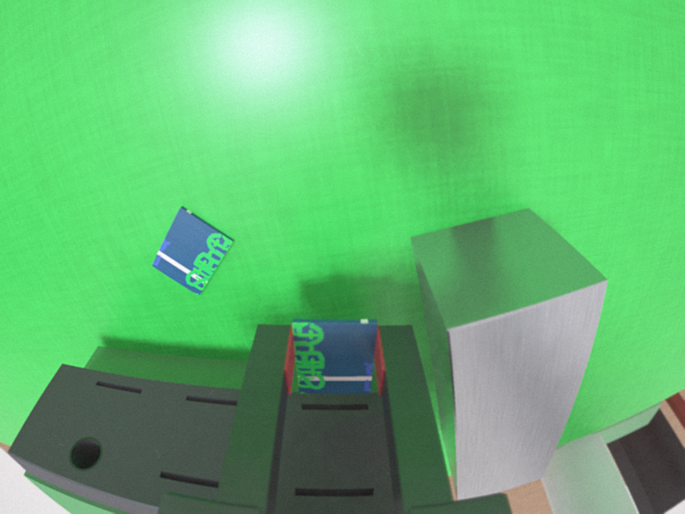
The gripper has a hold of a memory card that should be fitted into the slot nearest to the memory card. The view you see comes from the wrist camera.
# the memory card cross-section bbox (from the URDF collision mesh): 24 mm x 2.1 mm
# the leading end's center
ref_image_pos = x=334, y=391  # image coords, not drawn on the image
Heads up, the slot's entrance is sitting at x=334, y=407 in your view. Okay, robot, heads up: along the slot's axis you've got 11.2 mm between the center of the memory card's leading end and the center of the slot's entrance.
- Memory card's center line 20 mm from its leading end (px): x=334, y=351
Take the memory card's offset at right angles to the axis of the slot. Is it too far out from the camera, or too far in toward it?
Too far in toward the camera, 1.5 mm.
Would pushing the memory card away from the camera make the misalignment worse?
No
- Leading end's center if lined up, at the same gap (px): x=334, y=388
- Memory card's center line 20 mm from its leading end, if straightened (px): x=334, y=351
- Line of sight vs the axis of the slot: 35.8 deg
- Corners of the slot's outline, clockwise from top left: x=301, y=403, x=367, y=404, x=368, y=409, x=300, y=409
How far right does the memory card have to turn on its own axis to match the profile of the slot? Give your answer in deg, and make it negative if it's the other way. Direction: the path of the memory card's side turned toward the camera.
0.0
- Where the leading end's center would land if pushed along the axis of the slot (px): x=334, y=410
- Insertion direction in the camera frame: [-0.02, 0.87, 0.49]
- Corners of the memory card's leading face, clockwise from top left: x=299, y=388, x=369, y=389, x=370, y=393, x=299, y=393
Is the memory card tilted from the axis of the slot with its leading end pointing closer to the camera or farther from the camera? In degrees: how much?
0.0 deg
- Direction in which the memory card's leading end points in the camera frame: [-0.02, 0.87, 0.49]
